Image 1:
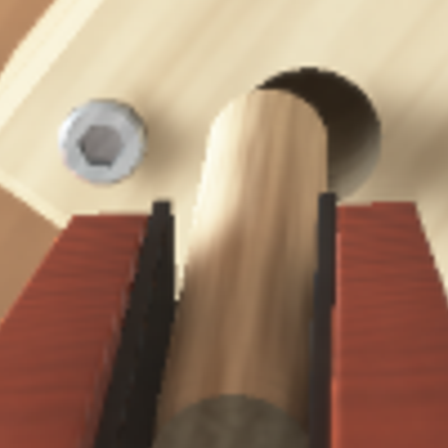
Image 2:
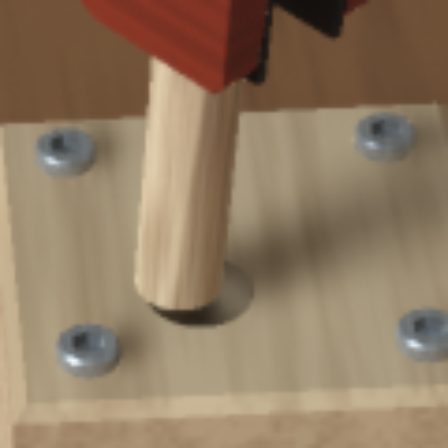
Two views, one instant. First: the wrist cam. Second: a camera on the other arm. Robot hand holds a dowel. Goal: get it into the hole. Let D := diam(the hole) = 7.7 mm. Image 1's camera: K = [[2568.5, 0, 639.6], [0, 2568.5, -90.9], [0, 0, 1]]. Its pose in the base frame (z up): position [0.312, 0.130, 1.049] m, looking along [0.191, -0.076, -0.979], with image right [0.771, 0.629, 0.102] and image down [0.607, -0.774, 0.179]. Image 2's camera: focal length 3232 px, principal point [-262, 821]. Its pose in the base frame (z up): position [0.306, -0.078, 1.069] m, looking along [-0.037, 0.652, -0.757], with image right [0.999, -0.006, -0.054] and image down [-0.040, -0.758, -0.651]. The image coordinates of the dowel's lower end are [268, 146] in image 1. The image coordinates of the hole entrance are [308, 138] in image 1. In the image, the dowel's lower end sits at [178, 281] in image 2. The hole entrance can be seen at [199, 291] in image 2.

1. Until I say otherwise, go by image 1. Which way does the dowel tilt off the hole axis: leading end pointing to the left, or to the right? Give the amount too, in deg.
1 degree left
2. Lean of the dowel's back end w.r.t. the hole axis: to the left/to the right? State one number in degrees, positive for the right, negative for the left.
+1
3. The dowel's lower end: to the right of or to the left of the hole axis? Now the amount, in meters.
0.0020 m left
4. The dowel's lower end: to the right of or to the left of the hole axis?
left
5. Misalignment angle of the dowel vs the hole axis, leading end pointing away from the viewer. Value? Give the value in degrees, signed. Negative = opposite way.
-1
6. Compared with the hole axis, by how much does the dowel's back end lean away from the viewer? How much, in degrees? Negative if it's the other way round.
+1
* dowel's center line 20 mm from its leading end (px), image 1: [253, 279]
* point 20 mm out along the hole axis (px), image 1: [297, 257]
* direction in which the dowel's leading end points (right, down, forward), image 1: [-0.11, -0.20, 0.97]
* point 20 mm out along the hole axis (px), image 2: [215, 56]
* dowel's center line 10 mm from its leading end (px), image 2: [188, 168]
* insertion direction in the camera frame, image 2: [0.05, 0.65, 0.76]
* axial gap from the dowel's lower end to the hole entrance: 0.0019 m
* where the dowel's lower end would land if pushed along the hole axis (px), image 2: [177, 302]
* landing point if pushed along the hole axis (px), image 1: [269, 136]
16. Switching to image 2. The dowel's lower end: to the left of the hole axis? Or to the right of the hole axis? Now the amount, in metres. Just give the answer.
0.0015 m left
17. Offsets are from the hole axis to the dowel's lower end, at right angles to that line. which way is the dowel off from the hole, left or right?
left
